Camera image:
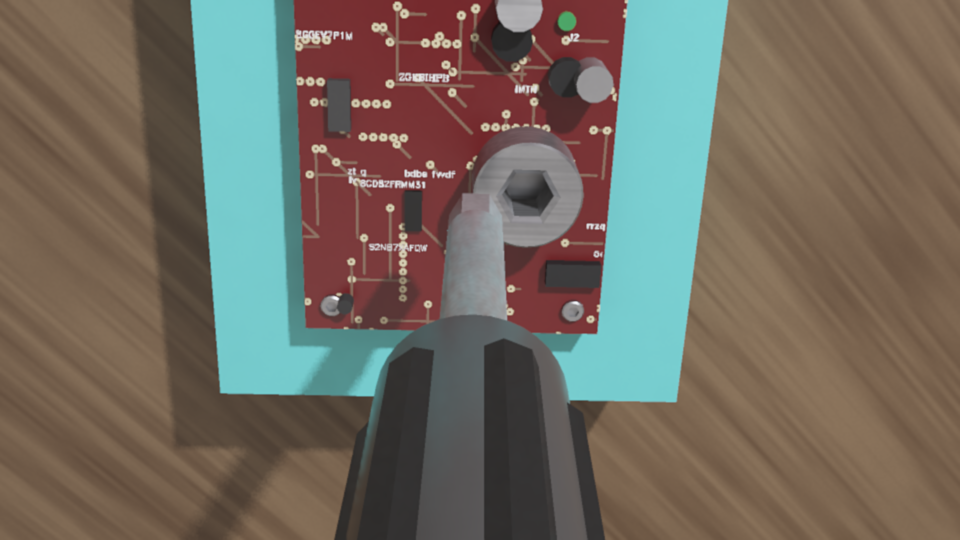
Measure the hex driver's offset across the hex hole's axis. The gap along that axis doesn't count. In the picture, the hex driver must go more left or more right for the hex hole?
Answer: More right
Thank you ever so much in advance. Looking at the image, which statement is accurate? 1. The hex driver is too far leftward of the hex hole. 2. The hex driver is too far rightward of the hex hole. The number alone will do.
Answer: 1
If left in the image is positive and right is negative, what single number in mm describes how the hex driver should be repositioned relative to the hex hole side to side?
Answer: -9 mm
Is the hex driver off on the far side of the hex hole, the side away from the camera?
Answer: No
